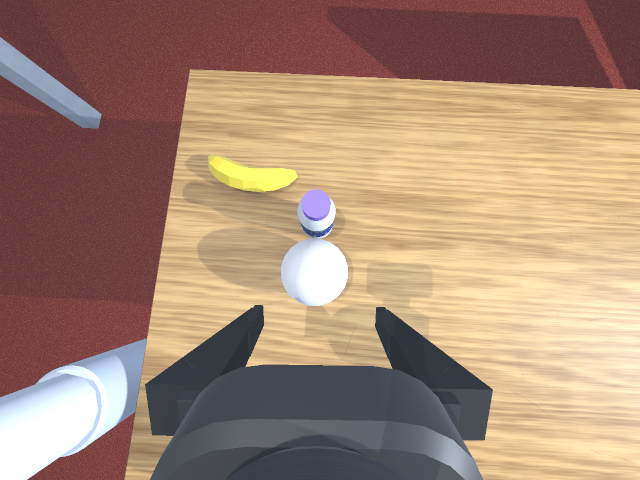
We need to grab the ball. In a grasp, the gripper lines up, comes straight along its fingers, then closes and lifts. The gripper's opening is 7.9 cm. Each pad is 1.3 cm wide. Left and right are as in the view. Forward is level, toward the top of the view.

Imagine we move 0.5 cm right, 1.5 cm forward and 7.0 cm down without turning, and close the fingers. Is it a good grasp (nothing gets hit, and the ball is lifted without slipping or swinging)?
No

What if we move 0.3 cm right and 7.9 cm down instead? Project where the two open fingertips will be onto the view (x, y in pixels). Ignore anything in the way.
[283, 304] and [360, 305]

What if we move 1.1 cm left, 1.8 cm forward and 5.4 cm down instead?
[266, 287] and [350, 288]

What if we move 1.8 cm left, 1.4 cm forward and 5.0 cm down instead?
[257, 292] and [343, 293]

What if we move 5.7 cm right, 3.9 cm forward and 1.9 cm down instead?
[340, 261] and [438, 263]

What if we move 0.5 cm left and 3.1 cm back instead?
[255, 362] and [370, 363]

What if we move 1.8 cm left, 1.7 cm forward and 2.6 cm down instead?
[250, 289] and [346, 290]

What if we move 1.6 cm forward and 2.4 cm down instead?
[271, 291] and [368, 292]

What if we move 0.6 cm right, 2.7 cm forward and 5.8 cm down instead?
[284, 277] and [367, 279]
